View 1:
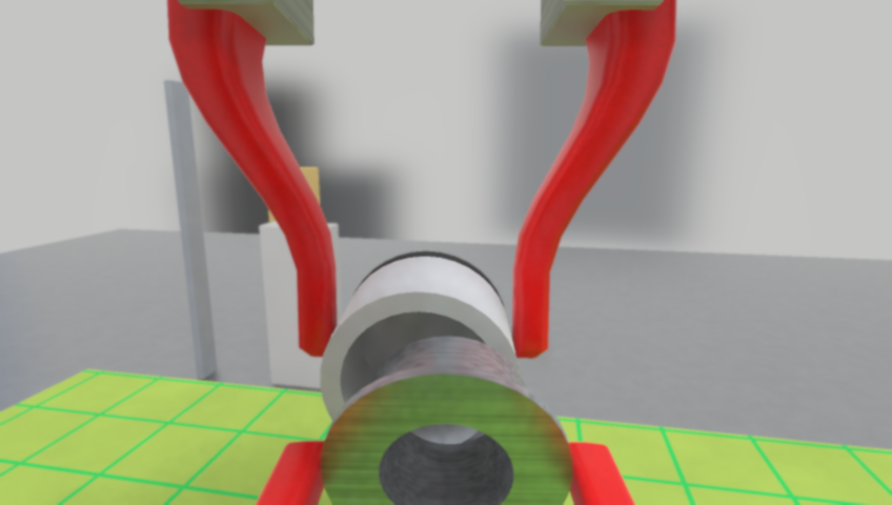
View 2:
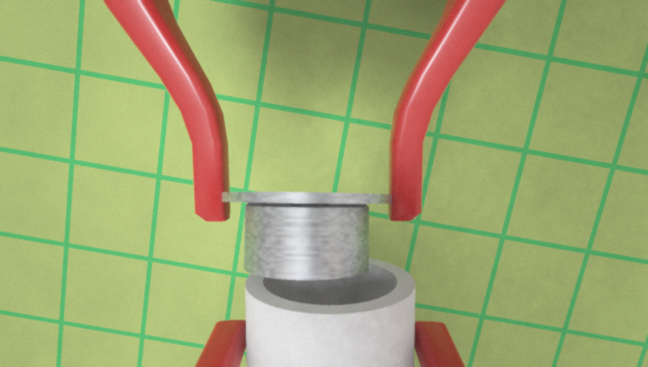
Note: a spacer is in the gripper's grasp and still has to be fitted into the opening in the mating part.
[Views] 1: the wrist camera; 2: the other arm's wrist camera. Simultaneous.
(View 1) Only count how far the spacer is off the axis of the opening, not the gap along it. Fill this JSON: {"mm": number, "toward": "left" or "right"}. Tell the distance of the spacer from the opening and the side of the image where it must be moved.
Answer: {"mm": 5.5, "toward": "left"}
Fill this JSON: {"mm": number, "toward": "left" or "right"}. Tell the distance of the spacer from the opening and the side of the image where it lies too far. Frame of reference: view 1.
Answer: {"mm": 5.5, "toward": "right"}
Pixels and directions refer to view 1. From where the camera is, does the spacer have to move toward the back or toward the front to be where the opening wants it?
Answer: front
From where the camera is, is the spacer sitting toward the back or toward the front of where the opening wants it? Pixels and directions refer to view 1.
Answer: back
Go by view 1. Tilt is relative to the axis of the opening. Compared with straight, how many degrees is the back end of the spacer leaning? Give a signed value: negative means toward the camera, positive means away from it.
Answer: +7.1°
